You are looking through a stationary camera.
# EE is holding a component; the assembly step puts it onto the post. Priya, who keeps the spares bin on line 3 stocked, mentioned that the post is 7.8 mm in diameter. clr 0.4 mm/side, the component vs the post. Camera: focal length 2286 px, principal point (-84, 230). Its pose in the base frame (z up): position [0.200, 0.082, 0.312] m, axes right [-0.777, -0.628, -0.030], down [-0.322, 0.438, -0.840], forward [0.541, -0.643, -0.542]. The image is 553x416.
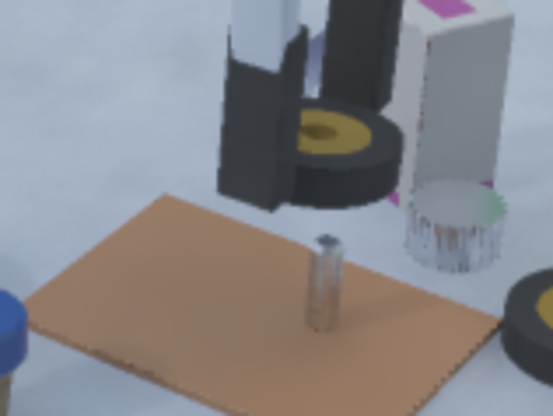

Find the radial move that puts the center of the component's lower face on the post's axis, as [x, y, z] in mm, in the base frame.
[-4.7, -0.4, 0.0]
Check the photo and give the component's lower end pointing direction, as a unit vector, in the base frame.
[-0.01, 0.11, -0.99]
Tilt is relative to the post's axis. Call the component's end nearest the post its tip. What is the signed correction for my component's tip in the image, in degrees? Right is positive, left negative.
3°
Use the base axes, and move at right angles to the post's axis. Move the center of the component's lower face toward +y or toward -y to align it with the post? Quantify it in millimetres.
0 mm
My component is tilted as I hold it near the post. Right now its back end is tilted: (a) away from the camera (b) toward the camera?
a
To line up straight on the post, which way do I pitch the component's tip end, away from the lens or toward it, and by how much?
Away from the lens, 6°
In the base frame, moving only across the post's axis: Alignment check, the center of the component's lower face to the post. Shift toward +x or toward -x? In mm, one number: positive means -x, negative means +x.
5
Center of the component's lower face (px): (313, 173)
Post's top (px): (327, 241)
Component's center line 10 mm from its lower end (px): (318, 132)
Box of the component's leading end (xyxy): [229, 137, 398, 211]
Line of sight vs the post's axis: 57°
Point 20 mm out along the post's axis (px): (333, 165)
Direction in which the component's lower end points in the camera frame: [-0.03, 0.89, 0.46]
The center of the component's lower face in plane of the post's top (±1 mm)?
No
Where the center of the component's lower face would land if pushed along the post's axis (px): (308, 235)
